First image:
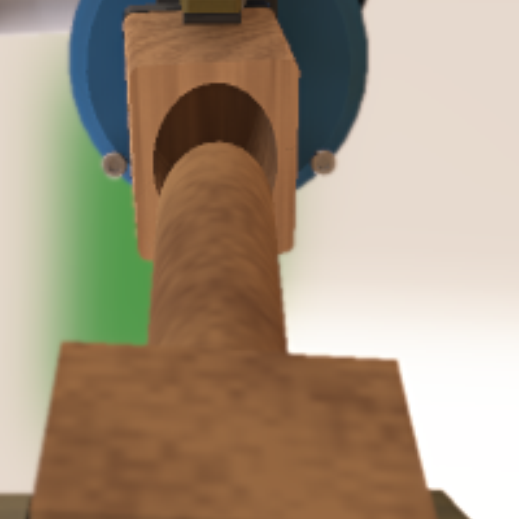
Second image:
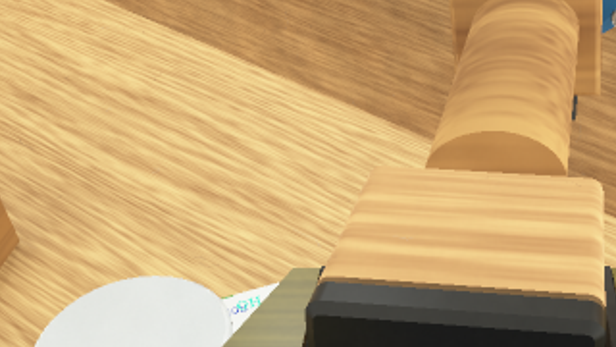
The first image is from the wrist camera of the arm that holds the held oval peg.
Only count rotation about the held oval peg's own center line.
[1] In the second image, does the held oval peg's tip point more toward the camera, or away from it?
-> Toward
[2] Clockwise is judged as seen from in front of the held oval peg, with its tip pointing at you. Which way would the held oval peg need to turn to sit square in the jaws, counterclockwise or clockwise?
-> Clockwise
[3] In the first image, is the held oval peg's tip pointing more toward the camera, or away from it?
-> Away
